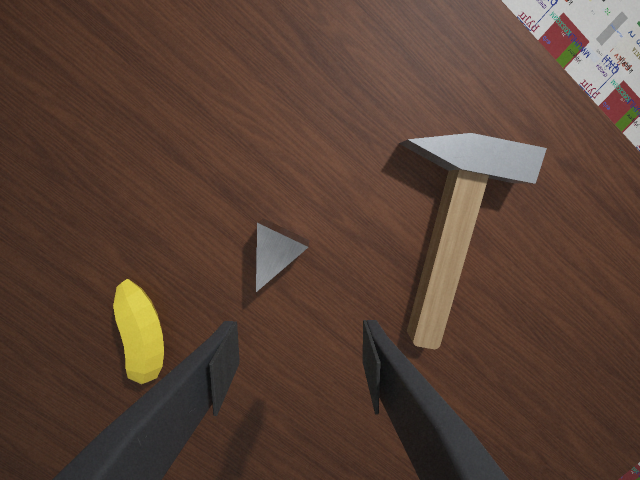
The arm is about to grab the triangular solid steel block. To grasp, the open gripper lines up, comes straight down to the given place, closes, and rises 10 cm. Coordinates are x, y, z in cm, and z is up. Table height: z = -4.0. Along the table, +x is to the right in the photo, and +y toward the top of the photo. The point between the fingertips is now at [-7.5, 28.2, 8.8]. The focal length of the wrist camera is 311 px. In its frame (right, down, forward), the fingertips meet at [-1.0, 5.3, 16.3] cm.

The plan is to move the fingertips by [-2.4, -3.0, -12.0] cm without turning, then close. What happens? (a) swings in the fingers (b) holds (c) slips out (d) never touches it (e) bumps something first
d
